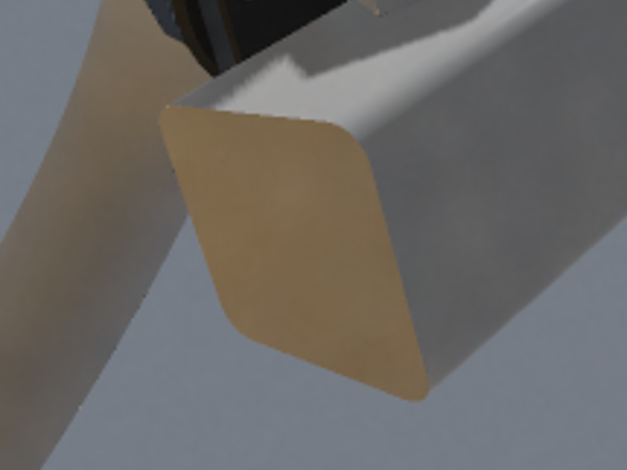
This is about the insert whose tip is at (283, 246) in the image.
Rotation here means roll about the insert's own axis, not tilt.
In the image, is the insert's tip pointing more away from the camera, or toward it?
toward
